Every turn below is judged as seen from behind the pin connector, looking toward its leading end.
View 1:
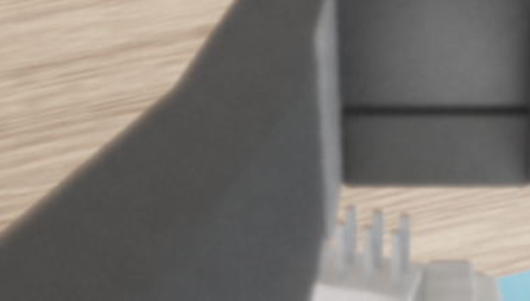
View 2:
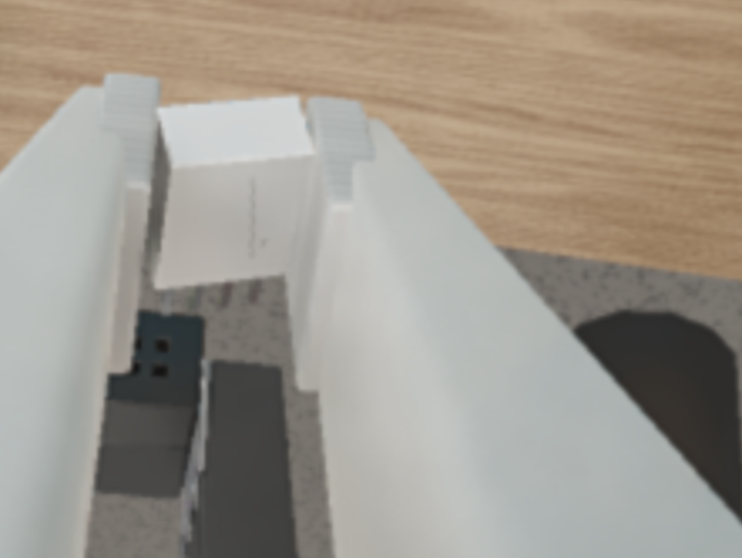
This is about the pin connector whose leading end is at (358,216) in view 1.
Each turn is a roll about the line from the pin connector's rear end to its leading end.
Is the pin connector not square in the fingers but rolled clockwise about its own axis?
no

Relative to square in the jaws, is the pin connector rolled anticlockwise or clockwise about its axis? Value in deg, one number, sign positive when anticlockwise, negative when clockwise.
15.0
